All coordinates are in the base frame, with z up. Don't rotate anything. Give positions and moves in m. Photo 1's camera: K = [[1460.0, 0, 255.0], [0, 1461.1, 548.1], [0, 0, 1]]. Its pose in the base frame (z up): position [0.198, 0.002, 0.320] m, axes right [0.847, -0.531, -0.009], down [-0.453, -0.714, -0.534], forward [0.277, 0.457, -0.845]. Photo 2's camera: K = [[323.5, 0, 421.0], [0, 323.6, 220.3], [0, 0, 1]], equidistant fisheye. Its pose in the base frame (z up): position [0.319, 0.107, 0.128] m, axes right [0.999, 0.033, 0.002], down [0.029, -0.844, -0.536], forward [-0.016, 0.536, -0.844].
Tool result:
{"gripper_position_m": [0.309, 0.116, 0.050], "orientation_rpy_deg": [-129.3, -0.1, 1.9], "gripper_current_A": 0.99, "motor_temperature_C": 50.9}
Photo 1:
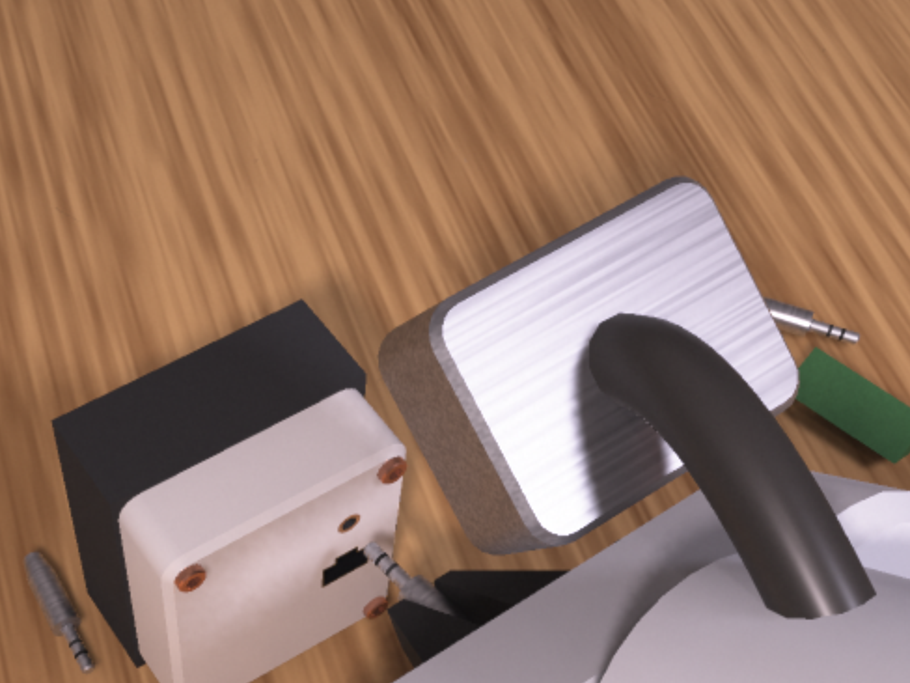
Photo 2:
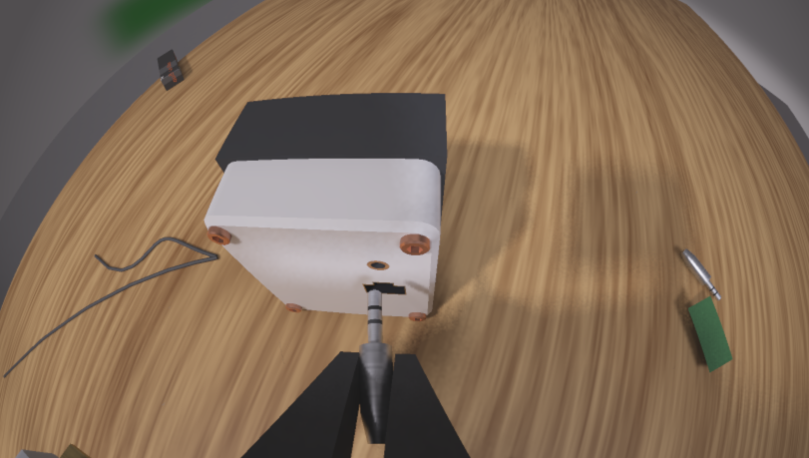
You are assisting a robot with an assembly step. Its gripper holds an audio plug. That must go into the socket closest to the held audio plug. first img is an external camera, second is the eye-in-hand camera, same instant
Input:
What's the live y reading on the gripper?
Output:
0.116 m

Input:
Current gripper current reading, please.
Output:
0.99 A

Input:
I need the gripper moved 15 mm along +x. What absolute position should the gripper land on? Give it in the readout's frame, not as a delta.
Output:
[0.324, 0.116, 0.050]
